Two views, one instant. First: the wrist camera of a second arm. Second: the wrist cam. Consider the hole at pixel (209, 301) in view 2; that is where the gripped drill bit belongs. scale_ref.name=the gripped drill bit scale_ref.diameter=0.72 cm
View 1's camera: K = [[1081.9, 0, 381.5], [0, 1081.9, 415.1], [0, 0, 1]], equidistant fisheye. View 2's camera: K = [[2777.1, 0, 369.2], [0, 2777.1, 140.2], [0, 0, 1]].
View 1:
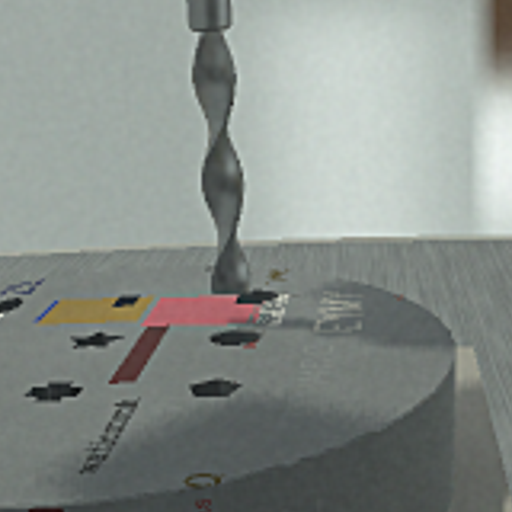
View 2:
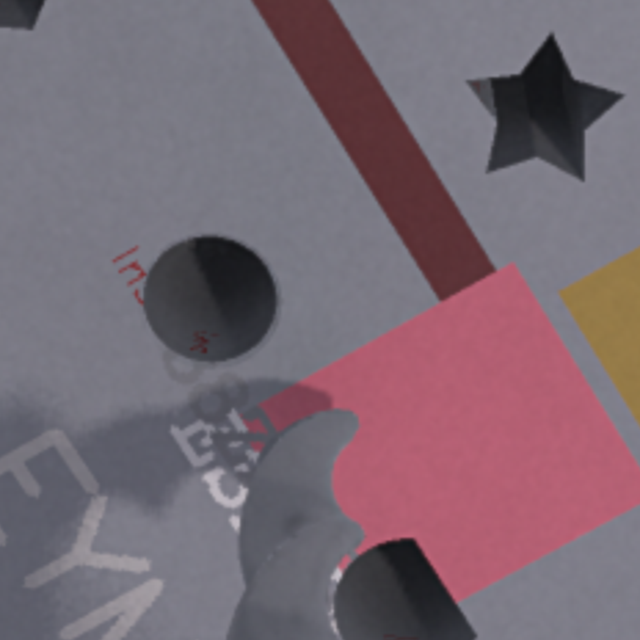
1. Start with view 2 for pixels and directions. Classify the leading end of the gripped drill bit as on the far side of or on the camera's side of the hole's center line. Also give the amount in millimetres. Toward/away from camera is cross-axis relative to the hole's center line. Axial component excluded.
far side, 6.7 mm
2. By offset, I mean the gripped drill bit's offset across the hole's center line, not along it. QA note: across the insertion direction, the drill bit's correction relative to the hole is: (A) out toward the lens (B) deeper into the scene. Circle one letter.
A
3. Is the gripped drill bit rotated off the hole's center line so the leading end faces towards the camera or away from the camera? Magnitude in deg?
away, 3°
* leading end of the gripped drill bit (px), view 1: (232, 291)
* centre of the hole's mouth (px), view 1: (235, 336)
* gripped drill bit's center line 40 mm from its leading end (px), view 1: (212, 57)
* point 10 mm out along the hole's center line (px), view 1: (232, 277)
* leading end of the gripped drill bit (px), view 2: (307, 443)
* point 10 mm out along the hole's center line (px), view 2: (200, 359)
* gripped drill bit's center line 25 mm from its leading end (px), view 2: (297, 607)
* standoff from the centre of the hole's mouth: 5.1 mm
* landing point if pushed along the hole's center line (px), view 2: (309, 411)
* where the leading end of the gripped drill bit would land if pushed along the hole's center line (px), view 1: (233, 320)
